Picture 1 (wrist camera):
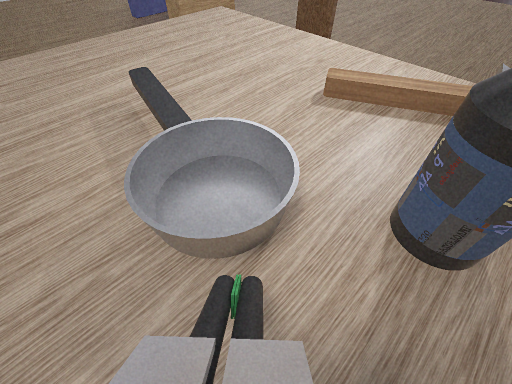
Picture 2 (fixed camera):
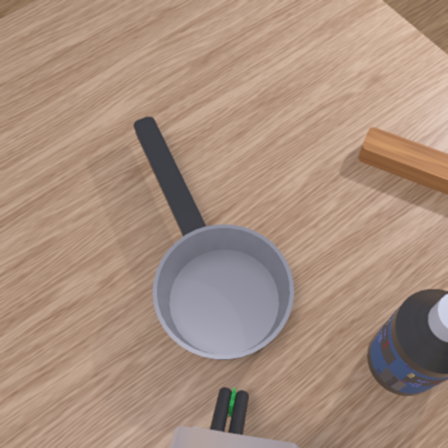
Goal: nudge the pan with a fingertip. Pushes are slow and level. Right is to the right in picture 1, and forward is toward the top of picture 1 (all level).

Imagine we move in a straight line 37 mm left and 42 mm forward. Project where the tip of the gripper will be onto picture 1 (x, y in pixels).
(181, 217)

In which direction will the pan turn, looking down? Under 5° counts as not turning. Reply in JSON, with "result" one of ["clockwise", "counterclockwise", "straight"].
{"result": "clockwise"}

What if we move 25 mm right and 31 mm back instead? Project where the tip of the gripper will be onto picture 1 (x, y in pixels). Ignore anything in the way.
(294, 355)

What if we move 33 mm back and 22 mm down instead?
(237, 369)

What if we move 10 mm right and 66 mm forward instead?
(257, 188)

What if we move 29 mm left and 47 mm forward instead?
(196, 210)

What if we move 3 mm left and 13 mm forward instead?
(233, 260)

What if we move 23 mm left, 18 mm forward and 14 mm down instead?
(202, 263)

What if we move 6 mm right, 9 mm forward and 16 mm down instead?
(251, 279)
